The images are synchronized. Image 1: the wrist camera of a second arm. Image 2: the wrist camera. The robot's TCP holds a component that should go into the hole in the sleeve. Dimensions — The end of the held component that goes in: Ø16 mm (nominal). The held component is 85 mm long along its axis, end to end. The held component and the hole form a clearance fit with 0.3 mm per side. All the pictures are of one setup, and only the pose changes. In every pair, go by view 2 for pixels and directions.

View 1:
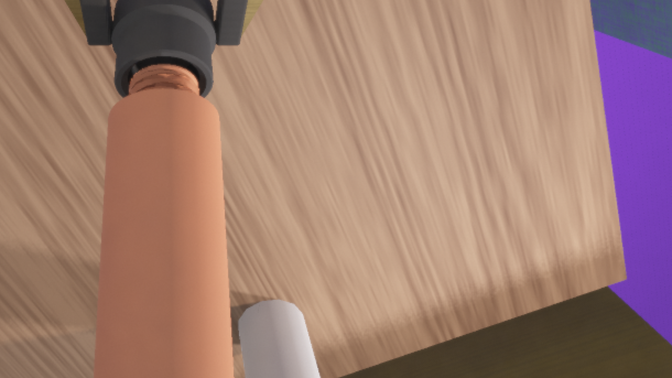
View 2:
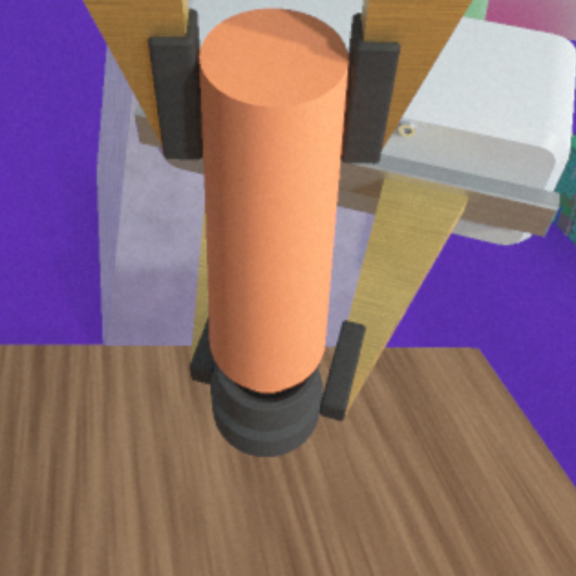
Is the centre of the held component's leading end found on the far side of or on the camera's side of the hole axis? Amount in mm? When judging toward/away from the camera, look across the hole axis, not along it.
0.0 mm

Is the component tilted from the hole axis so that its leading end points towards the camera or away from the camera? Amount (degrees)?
0°
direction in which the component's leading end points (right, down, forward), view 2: [-0.02, 0.62, 0.78]

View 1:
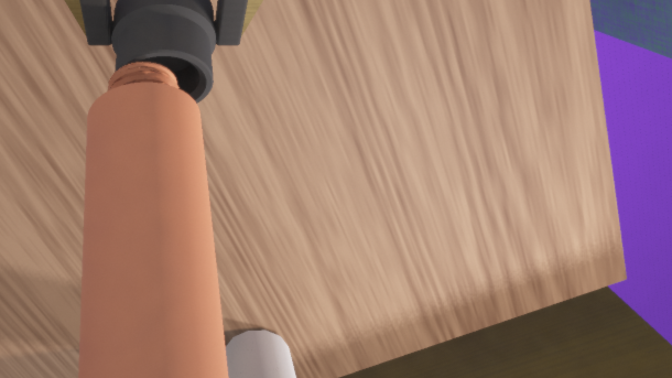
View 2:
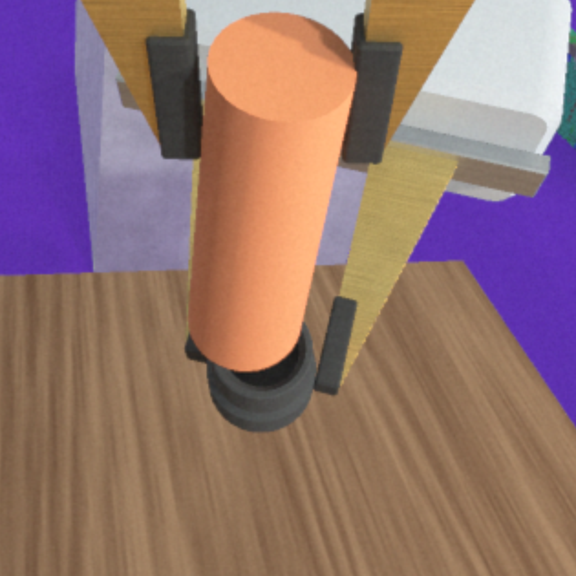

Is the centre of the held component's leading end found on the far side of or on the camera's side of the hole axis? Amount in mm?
2.1 mm to the far side

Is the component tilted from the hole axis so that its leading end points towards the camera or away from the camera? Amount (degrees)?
3° towards
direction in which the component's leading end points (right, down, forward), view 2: [-0.10, 0.56, 0.83]

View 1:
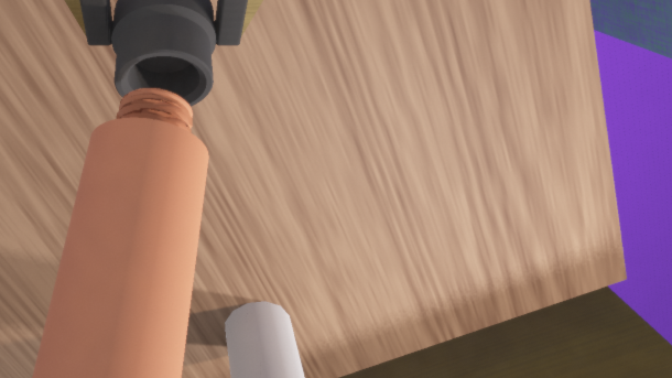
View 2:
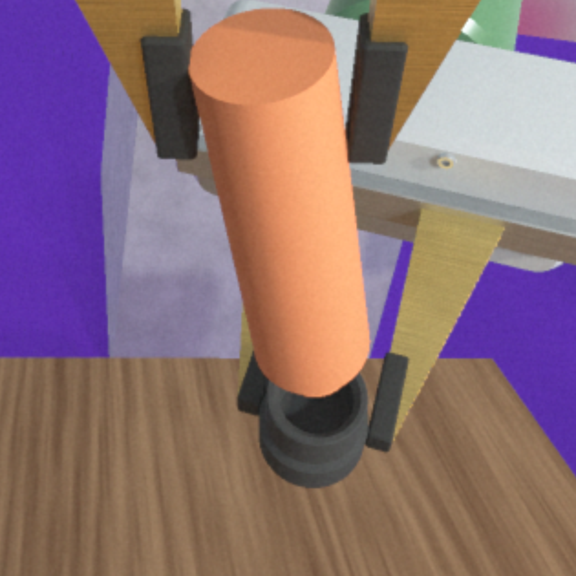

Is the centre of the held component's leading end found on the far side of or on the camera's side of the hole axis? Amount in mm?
2.8 mm to the far side
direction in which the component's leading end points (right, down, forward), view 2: [0.12, 0.63, 0.76]

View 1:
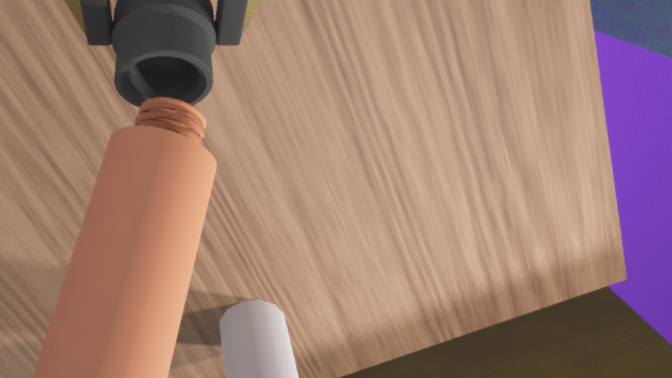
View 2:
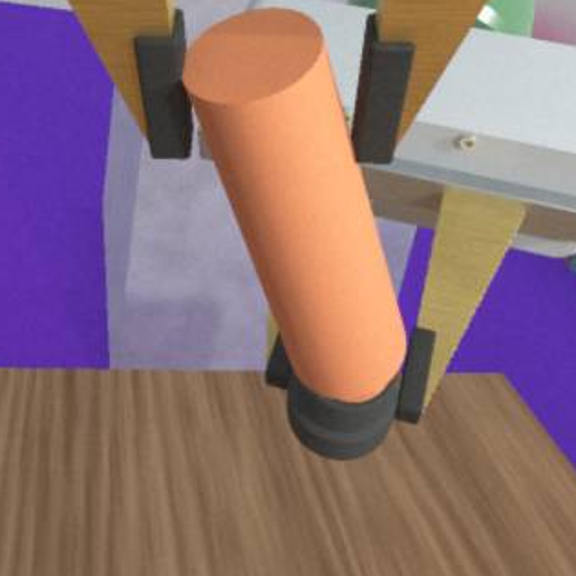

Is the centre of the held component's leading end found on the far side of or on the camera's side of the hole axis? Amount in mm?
4.6 mm to the camera's side
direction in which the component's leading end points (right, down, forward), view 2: [0.23, 0.64, 0.73]
